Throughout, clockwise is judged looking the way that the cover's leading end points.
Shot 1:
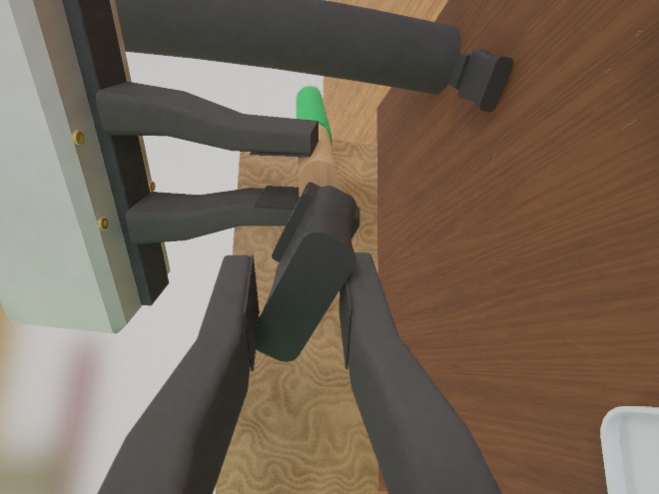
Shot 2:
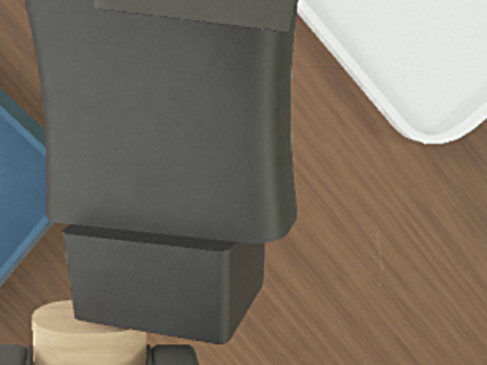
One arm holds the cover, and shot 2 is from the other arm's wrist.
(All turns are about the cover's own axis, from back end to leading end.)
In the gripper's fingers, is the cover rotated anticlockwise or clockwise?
Clockwise
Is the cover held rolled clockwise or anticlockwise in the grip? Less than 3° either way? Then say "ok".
Clockwise
